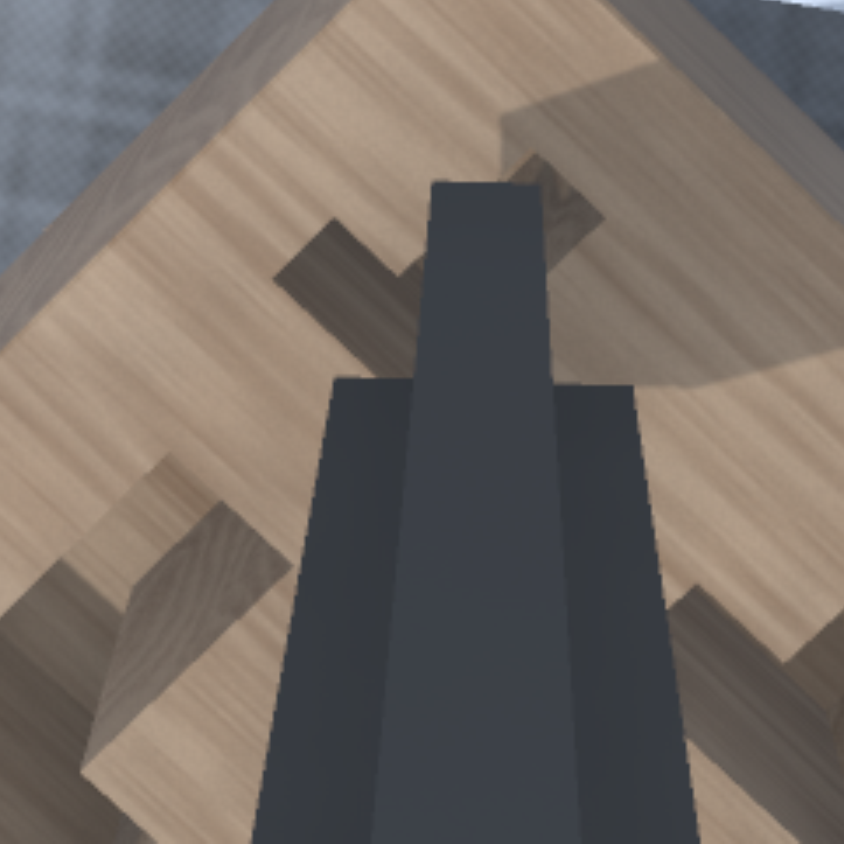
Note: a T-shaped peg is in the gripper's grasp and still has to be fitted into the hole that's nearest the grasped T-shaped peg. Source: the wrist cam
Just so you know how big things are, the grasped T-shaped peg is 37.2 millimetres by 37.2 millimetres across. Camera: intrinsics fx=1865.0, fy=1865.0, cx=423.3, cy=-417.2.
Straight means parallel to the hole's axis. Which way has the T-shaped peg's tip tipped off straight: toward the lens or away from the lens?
Away from the lens, by 3°.
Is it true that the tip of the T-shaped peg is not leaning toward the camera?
Yes
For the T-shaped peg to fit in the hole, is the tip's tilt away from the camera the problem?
Yes
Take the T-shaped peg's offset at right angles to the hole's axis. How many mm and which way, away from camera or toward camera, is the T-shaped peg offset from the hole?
1.5 mm toward the camera.
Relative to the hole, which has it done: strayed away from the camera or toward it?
toward
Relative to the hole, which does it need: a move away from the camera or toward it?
away
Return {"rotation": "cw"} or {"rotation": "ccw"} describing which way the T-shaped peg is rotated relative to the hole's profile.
{"rotation": "ccw"}
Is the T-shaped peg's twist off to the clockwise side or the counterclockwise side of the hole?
counterclockwise
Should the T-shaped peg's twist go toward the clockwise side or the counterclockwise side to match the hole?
clockwise
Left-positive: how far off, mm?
-1.8 mm
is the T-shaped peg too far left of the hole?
no
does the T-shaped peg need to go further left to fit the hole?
yes
